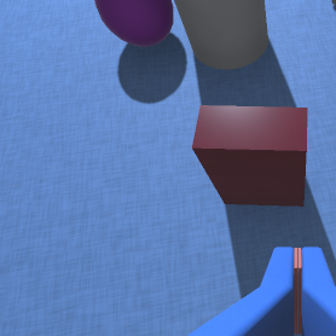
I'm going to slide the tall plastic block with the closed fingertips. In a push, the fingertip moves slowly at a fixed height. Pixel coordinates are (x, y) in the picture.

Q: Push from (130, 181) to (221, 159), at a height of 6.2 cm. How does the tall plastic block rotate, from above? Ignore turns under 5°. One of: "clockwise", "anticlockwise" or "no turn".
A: no turn
